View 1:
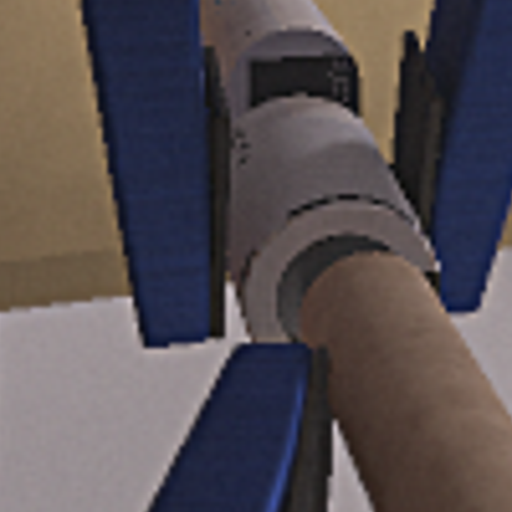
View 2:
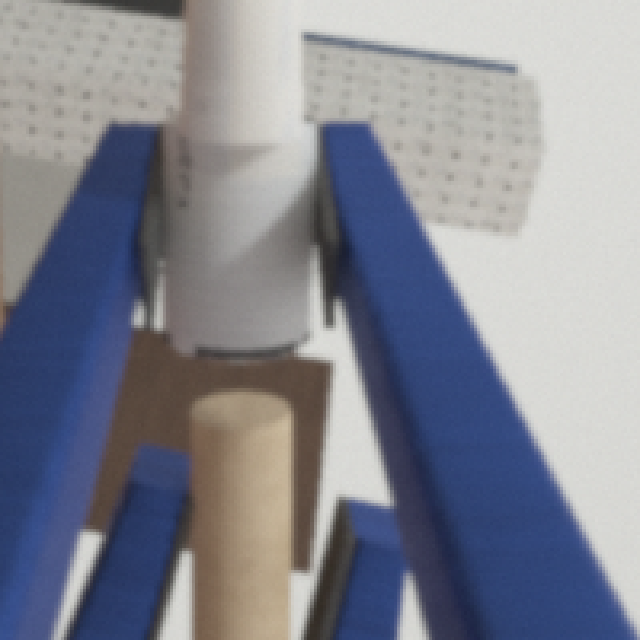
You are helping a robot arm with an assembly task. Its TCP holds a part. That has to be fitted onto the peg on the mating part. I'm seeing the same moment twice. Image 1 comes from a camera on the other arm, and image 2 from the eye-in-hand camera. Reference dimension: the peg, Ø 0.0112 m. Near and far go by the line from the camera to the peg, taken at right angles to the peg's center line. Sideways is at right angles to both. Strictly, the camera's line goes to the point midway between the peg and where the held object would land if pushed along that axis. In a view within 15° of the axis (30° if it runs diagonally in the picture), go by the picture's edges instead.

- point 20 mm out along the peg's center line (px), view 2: [240, 231]
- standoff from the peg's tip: 7.9 mm
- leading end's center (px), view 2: [236, 334]
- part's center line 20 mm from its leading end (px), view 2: [239, 160]
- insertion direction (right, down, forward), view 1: [0.26, 0.27, -0.93]
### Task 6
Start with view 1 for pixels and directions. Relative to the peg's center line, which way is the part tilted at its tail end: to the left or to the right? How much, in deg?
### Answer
right, 2 degrees
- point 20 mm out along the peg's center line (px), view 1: [319, 223]
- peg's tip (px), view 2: [240, 409]
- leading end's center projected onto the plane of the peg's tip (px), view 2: [236, 404]
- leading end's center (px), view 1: [342, 295]
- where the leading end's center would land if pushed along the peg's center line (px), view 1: [362, 336]
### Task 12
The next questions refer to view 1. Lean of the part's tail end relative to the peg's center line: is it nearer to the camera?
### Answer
yes
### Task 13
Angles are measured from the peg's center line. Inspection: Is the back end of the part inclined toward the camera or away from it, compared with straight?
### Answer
The back end is inclined 2° toward the camera.
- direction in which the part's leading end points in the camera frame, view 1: [0.24, 0.32, -0.92]
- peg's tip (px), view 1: [367, 316]
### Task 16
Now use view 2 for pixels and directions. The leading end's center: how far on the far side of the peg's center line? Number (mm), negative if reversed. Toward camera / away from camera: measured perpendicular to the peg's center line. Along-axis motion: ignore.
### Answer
1.6
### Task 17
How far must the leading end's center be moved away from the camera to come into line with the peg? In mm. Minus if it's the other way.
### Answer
-1.6
